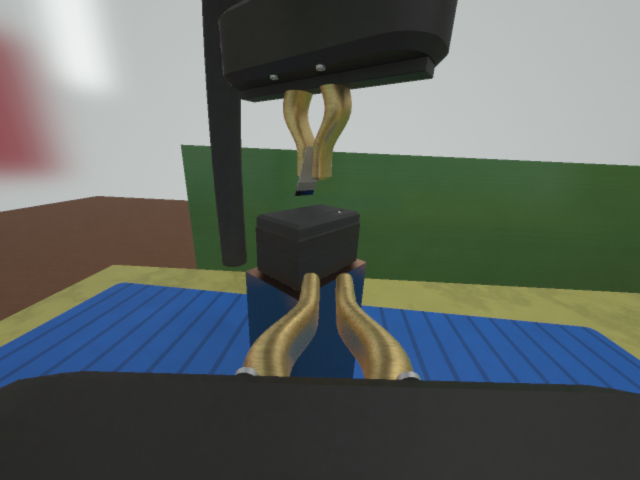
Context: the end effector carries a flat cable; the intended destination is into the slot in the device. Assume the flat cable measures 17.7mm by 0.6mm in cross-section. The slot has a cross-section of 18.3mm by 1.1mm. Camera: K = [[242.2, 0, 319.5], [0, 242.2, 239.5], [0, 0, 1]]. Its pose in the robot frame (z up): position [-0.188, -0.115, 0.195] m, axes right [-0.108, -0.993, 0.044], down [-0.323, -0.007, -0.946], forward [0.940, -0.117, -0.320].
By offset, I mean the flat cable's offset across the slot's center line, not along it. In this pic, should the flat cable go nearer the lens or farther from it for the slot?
Nearer

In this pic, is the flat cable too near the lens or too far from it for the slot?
Too far

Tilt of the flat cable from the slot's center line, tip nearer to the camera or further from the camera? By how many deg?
11 deg further

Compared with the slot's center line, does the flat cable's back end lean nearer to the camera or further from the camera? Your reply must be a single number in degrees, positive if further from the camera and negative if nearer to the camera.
-11

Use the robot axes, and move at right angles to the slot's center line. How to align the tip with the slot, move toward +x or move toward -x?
-x

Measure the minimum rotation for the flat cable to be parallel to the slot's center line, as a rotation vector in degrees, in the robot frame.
[-12, 12, 0]

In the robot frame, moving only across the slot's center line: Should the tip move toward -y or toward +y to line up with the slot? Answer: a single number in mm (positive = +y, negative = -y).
-18.6

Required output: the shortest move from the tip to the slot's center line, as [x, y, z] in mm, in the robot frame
[-24.8, -18.6, 0.0]

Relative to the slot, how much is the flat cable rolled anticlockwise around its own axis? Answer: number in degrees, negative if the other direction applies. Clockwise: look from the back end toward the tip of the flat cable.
-3

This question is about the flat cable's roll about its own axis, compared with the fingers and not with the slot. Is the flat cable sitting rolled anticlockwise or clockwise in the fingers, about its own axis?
Clockwise

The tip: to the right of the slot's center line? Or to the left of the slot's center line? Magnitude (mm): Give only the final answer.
21.2 mm left

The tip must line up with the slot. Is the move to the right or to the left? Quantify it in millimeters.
21.2 mm right

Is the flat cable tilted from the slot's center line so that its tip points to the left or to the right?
Left

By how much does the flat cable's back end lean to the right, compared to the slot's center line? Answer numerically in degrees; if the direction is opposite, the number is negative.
14

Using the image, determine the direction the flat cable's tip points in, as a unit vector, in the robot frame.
[0.21, 0.21, -0.95]

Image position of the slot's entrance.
(334, 211)

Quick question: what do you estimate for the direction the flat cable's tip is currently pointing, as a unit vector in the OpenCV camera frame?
[-0.28, 0.83, 0.48]

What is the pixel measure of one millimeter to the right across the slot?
1.6

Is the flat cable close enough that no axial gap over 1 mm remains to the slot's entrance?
No

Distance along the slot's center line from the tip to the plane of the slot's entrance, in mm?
6.2 mm

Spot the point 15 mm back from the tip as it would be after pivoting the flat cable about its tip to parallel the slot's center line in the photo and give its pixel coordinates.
(304, 173)

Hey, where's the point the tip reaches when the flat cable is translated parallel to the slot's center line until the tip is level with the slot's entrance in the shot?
(303, 203)
